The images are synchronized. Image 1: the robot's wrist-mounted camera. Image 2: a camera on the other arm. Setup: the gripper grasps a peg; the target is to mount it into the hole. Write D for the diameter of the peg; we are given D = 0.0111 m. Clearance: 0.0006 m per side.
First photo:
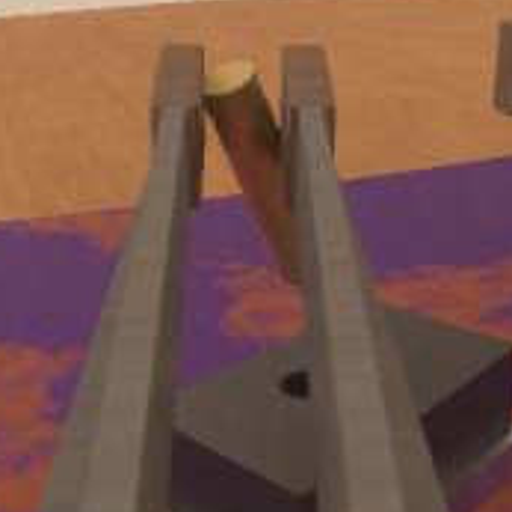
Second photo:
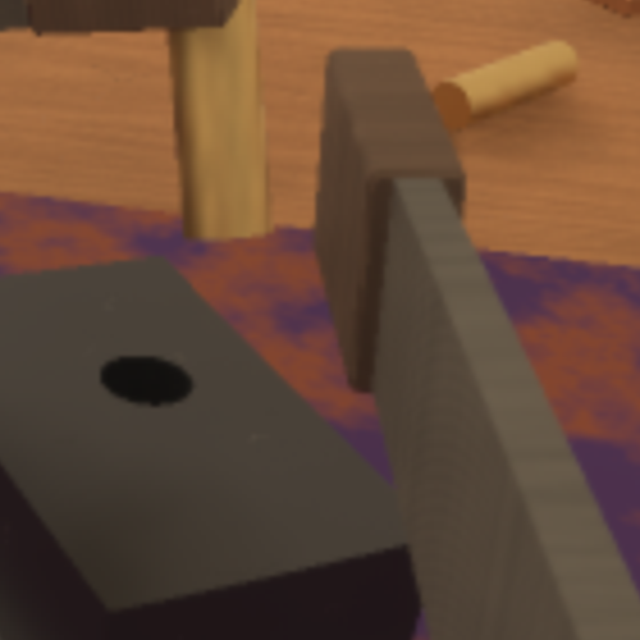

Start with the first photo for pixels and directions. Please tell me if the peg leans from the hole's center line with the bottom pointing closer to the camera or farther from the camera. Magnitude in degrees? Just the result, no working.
19 deg farther

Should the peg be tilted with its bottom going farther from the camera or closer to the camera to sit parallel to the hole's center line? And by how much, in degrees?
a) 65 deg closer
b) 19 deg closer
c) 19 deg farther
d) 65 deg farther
b

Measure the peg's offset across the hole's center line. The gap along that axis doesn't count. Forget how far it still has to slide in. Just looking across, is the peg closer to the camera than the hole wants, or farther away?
farther away

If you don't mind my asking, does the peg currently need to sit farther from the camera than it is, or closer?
closer

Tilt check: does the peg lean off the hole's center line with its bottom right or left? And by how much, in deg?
16 deg right

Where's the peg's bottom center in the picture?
(305, 266)

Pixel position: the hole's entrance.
(308, 384)

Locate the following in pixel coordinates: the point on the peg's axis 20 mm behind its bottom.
(273, 192)

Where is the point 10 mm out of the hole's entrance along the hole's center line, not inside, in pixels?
(307, 341)

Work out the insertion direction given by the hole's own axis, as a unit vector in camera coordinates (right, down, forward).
[0.05, 0.99, 0.16]

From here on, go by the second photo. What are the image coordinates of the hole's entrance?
(146, 380)

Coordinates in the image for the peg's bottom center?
(228, 234)

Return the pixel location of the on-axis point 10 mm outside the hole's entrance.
(156, 312)

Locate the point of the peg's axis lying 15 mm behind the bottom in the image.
(218, 111)

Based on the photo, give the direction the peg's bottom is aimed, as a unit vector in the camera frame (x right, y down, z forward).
[0.08, 1.00, 0.01]

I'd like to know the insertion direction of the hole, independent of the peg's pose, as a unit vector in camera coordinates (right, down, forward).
[-0.10, 0.91, 0.39]

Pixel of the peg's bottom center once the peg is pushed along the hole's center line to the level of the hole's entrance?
(201, 396)

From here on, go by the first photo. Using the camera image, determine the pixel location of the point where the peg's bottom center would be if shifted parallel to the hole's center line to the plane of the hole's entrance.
(308, 367)

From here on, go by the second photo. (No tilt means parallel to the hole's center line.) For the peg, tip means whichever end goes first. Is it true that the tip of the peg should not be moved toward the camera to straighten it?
Yes

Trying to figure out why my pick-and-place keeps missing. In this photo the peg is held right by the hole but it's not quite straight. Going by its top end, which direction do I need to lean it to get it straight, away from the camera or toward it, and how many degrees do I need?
Toward the camera, 21°

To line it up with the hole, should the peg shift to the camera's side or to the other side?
the other side

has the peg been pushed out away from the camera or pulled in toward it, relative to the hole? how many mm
pulled in toward the camera, 1.8 mm
